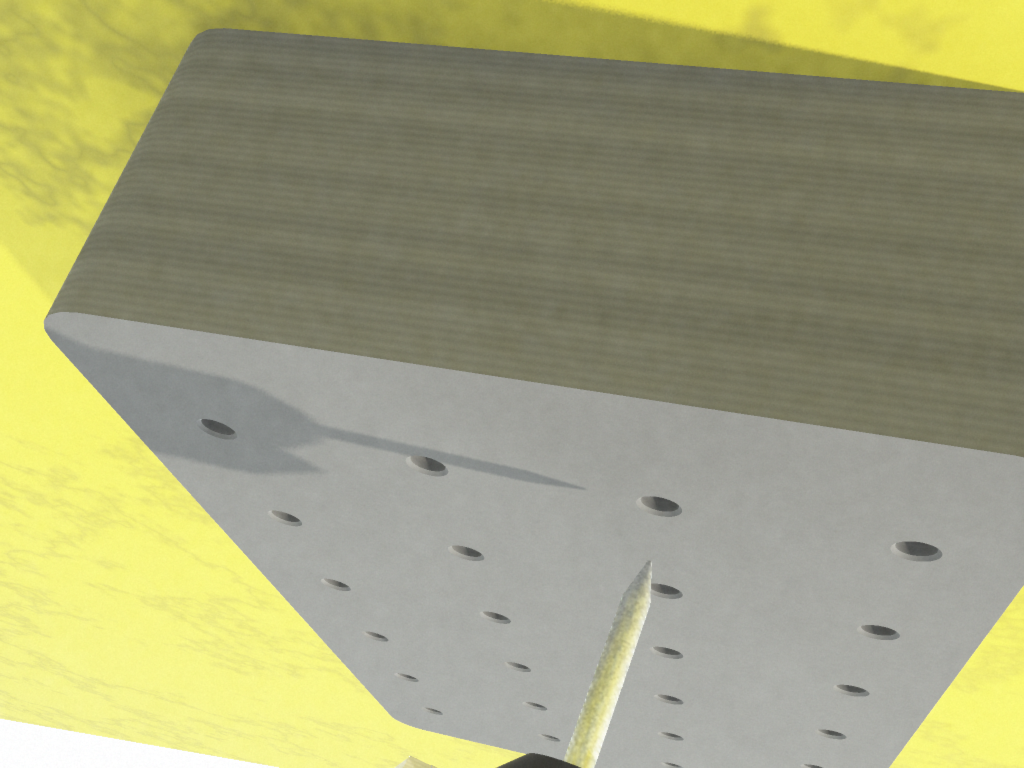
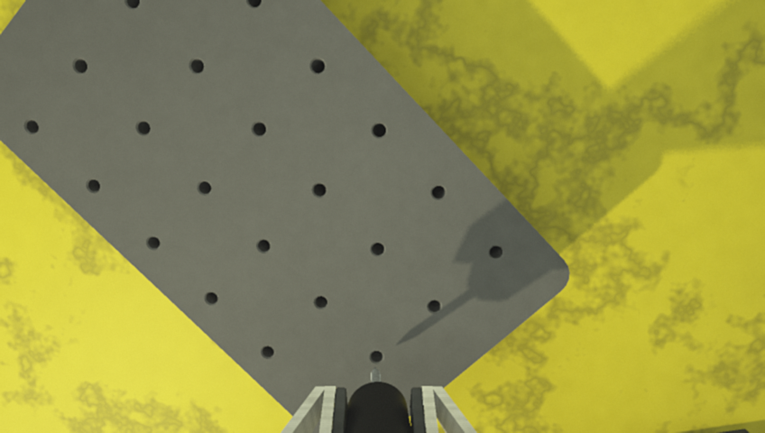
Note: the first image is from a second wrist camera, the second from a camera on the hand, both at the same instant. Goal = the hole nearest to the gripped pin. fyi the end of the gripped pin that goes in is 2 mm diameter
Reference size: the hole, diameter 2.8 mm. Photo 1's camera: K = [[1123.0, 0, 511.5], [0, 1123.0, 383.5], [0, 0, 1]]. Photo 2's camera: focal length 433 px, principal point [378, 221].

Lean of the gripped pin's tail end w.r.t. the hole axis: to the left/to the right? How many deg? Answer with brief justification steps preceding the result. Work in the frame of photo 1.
Leading end at [649, 561]
10 mm back along its center line: [603, 693]
If it were straight, that would be at [621, 699]
The difference has a component of 19.2 px to the left
At about 15.05 px/mm, that's 19.2 / 15.05 = 1.3 mm
Its tail end leans asin(1.3 / 10) = 7° that way, so its leading end points to the right
=> 7° left

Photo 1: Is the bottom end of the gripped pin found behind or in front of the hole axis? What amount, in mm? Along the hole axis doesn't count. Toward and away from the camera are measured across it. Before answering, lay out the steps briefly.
Photo 1: leading end at [649, 561], hole at [658, 506]
Photo 2: leading end at [375, 367], hole at [376, 357]
Let g be the gap along the axis, d the offset away from photo 1's camera, and s the offset to the right in photo 1
s ≈ 0.1 mm
In photo 1 it looks 3.9 mm out along the axis: 0.92 g + 0.4 d = 3.9
In photo 2 it looks 2.3 mm out along the axis: 0.47 g - 0.61 d + 0.64 s = 2.3
Solving: g = 4.4 mm, d = -0.3 mm
=> 0.3 mm in front
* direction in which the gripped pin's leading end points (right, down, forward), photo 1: [0.37, -0.82, 0.43]
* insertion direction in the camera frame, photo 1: [0.24, -0.85, 0.46]
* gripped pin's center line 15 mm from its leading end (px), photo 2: [376, 403]
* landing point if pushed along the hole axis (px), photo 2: [376, 358]
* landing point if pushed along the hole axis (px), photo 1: [661, 506]
